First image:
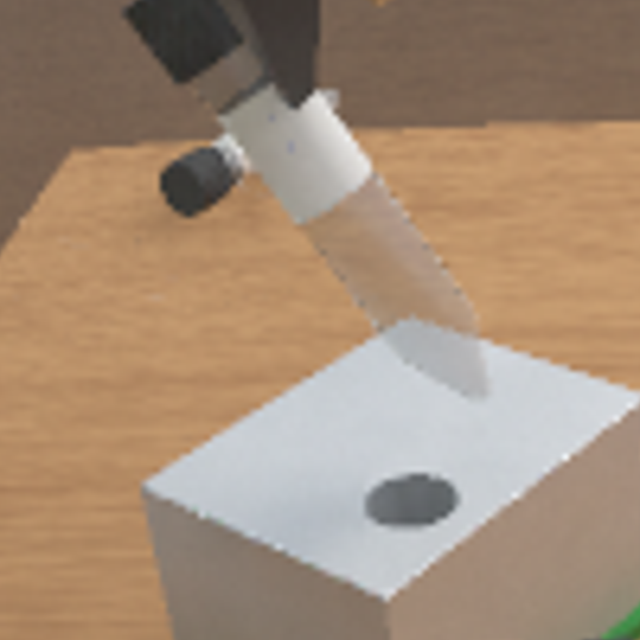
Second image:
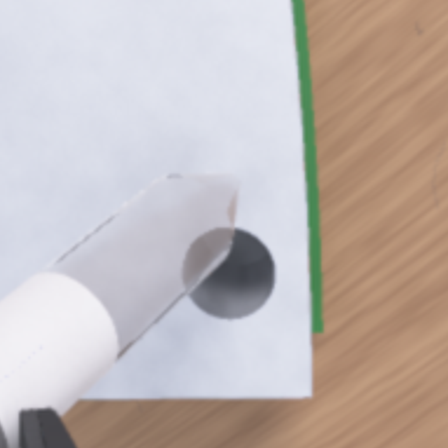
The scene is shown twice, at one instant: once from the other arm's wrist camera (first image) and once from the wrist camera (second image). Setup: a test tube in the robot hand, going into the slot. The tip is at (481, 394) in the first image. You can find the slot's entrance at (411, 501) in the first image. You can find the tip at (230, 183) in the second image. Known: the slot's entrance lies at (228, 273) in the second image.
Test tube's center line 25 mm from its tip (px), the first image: (398, 281)
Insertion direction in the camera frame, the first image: [0.02, 0.80, 0.60]
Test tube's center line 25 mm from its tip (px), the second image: (145, 258)
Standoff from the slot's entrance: 1.28 cm
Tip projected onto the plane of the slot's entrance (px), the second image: (234, 170)
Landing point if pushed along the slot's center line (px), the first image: (485, 457)

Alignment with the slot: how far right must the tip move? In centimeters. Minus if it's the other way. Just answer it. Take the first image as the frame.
-1.33

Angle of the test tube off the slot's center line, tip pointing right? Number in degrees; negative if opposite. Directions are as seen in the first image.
30

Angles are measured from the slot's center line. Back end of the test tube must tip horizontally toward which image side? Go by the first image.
Right

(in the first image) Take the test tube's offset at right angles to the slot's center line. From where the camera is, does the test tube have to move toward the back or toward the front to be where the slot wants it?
front

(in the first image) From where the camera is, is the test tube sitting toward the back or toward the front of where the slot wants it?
back

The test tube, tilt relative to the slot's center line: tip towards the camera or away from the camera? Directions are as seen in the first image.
Towards

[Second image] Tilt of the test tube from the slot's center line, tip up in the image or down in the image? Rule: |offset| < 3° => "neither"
Up

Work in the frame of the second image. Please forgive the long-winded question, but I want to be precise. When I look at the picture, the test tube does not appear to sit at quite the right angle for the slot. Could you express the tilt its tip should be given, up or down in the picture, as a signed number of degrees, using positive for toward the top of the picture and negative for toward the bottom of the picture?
-18°
